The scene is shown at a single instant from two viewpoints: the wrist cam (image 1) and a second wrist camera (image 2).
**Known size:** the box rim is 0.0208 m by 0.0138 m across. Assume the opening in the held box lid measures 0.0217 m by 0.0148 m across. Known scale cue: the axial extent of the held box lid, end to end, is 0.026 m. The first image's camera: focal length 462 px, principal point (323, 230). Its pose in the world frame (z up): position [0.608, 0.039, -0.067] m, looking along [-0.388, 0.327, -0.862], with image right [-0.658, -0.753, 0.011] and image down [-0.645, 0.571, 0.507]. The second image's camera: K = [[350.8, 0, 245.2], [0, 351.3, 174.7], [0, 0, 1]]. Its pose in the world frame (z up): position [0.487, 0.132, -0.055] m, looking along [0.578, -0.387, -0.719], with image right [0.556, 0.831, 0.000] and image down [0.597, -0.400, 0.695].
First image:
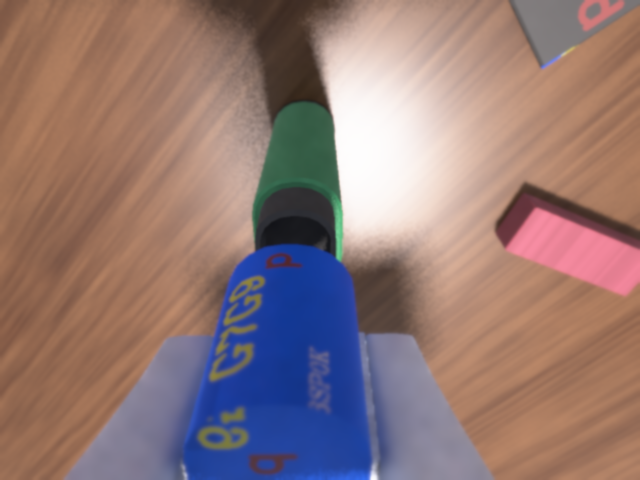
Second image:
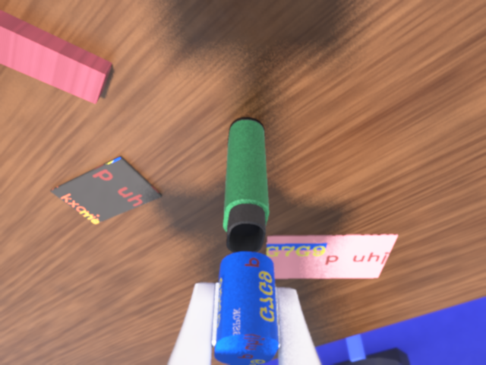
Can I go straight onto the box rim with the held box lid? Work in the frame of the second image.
Yes. It's lined up and straight, so push it straight on.

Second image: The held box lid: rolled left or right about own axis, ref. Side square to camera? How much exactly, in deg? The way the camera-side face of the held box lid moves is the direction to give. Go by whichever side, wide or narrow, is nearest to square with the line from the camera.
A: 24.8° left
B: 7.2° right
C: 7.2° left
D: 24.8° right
B
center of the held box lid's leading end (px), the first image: (292, 314)
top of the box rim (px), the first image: (296, 262)
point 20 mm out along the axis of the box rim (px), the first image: (290, 345)
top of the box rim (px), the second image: (245, 238)
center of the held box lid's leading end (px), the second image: (245, 271)
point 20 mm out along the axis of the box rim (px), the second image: (245, 288)
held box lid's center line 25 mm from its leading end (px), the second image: (245, 347)
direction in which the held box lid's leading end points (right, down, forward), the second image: [0.00, -0.70, 0.72]
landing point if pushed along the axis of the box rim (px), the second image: (245, 238)
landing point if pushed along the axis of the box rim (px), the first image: (296, 262)
